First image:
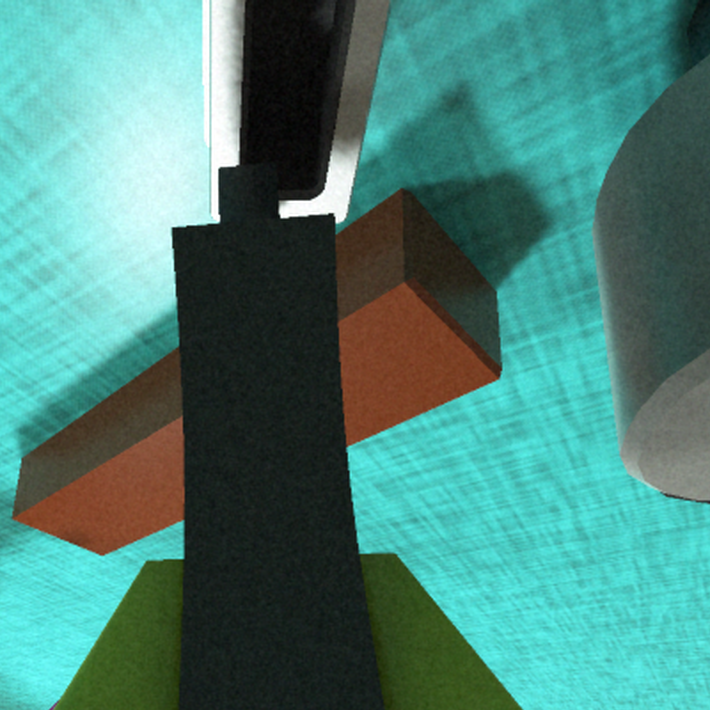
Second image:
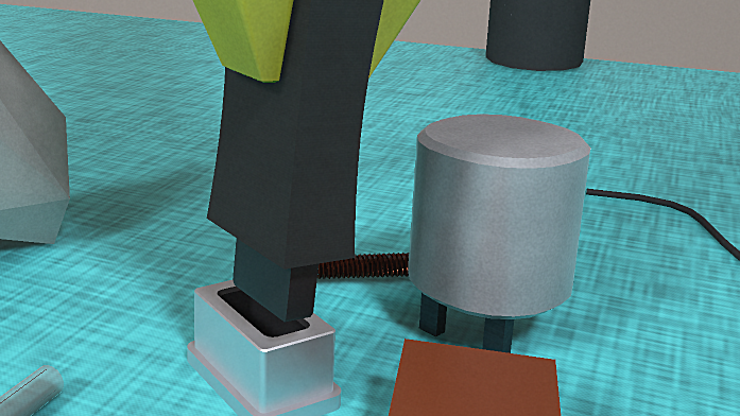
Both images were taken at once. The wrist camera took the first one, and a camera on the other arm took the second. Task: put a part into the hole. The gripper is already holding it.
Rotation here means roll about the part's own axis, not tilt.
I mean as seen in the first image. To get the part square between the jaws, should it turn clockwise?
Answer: Yes
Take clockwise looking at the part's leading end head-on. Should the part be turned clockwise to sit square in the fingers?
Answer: No
